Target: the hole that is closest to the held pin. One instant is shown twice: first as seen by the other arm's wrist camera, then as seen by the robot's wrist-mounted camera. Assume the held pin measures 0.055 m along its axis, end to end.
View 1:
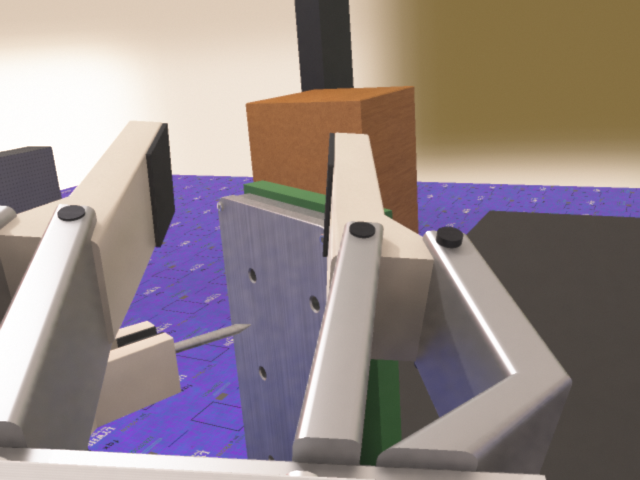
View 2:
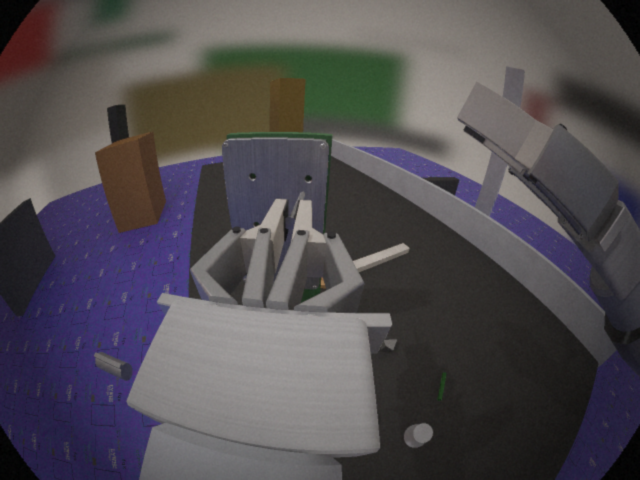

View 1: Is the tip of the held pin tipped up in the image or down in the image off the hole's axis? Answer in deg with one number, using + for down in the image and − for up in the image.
+1
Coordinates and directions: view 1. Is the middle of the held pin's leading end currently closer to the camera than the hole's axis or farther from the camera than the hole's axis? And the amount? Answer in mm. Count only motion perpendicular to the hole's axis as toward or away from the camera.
0 mm
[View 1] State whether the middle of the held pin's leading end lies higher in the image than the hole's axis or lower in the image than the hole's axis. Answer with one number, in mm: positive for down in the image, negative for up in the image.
0
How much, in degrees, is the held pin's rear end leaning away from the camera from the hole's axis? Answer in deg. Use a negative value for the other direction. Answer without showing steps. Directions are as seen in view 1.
+2
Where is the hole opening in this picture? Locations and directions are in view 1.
[314, 304]
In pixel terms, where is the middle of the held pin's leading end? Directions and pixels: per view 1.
[250, 324]
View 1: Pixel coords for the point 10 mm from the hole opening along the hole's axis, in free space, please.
[296, 310]
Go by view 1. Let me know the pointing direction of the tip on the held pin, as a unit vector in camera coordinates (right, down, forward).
[0.83, -0.22, 0.52]
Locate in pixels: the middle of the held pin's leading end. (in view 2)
[303, 191]
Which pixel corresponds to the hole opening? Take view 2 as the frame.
[308, 178]
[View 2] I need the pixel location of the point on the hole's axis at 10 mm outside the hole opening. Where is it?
[307, 182]
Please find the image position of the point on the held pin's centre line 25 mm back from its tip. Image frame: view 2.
[298, 203]
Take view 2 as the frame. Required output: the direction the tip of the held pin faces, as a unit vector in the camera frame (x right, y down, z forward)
[0.10, -0.56, 0.83]
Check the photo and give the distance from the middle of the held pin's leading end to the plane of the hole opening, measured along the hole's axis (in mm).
34
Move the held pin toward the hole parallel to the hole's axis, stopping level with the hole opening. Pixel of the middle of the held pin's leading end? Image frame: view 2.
[307, 178]
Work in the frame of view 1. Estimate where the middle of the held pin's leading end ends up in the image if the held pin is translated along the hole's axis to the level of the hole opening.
[314, 303]
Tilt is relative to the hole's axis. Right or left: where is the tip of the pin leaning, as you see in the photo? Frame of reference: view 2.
right
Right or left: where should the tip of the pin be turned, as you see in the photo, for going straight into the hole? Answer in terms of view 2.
left
